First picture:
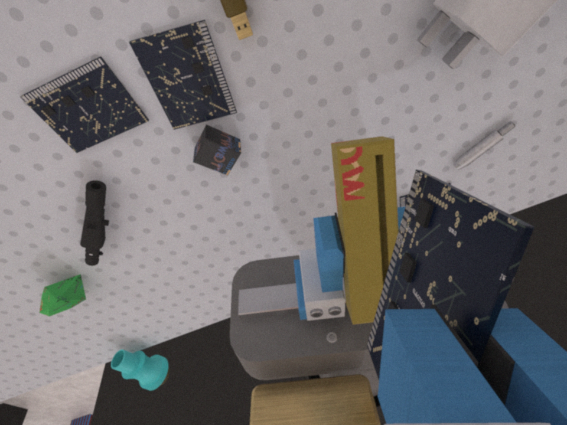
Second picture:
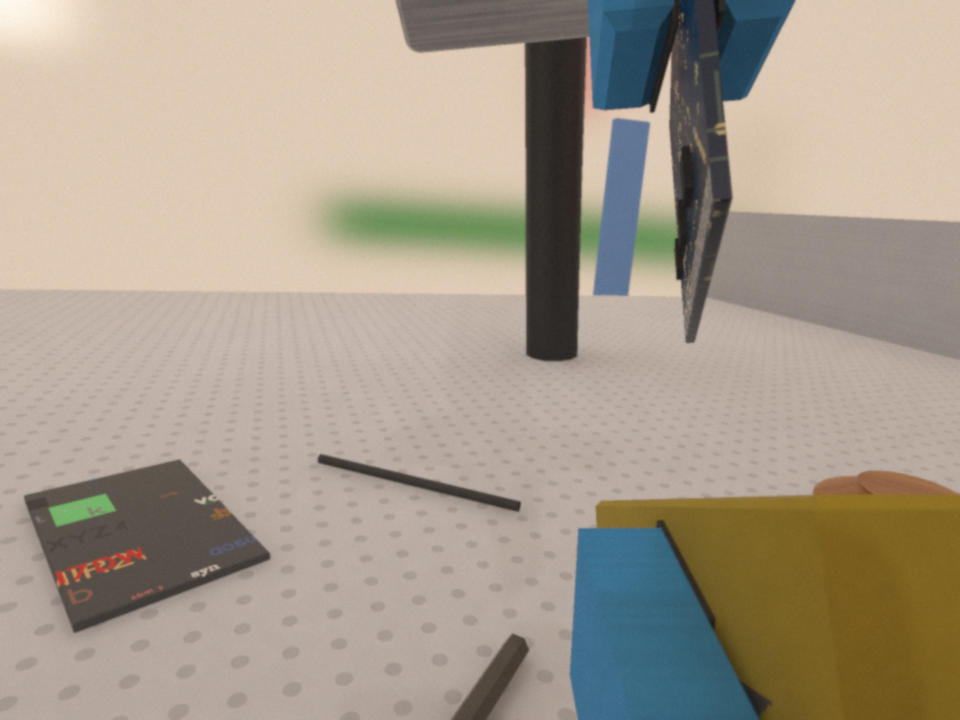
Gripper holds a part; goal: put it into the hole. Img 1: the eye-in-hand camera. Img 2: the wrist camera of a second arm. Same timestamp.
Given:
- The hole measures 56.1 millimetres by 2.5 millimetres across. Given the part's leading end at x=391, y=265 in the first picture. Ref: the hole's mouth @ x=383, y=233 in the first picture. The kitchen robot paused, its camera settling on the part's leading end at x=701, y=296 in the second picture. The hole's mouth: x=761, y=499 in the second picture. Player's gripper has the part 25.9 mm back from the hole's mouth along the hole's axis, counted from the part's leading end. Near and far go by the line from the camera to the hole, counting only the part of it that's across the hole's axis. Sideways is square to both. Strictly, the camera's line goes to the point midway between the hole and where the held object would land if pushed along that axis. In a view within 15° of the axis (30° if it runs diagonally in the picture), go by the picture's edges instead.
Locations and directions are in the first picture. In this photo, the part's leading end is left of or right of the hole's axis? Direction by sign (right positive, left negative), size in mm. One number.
-4.7

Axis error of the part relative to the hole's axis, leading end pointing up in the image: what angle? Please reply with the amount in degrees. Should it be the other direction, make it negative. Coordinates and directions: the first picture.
2

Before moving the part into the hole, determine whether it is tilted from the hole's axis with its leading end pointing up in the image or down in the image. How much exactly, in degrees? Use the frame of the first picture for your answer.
up, 2 degrees

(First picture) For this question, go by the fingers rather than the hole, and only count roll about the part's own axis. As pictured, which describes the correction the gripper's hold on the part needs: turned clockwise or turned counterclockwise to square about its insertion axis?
It needs to be turned counterclockwise.

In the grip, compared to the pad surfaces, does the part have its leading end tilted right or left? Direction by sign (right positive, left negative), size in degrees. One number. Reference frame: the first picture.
0

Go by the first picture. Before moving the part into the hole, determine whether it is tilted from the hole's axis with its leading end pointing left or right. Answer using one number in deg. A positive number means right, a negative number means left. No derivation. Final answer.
0

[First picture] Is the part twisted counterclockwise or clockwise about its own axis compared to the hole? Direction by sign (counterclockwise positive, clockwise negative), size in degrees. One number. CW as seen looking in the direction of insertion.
-17

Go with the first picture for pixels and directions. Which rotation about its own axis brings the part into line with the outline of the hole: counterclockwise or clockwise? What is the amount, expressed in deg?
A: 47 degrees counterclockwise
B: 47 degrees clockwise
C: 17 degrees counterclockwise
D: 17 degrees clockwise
C

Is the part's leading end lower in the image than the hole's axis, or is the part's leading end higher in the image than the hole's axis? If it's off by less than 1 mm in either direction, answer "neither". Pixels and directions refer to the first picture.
neither
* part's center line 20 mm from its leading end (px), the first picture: x=417, y=304
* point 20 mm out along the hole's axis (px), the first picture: x=401, y=256
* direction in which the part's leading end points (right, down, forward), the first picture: [0.00, -0.31, 0.95]
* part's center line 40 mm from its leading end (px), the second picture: x=679, y=33
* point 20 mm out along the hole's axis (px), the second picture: x=743, y=338
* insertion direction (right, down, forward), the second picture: [0.00, 0.97, -0.24]
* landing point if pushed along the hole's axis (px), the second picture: x=720, y=499
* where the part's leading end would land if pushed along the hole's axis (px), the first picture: x=370, y=234
